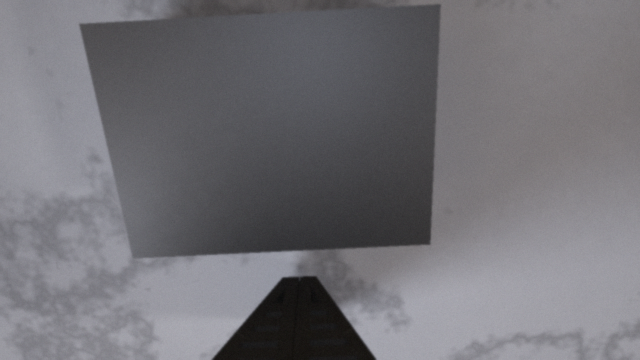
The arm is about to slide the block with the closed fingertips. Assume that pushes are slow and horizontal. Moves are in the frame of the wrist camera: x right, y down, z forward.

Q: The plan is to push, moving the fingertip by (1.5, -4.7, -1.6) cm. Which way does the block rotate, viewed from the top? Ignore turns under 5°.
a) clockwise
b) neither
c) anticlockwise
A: c
